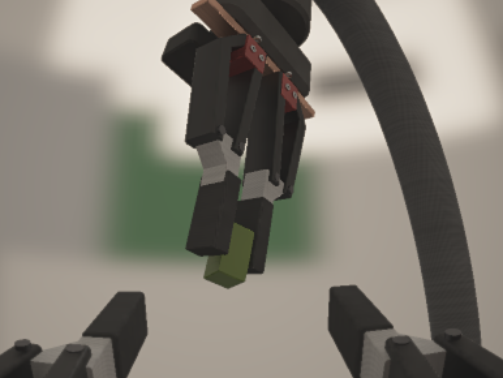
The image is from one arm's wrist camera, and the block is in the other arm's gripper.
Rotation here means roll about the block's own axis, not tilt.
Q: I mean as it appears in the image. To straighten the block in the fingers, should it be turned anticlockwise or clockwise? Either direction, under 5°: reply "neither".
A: clockwise
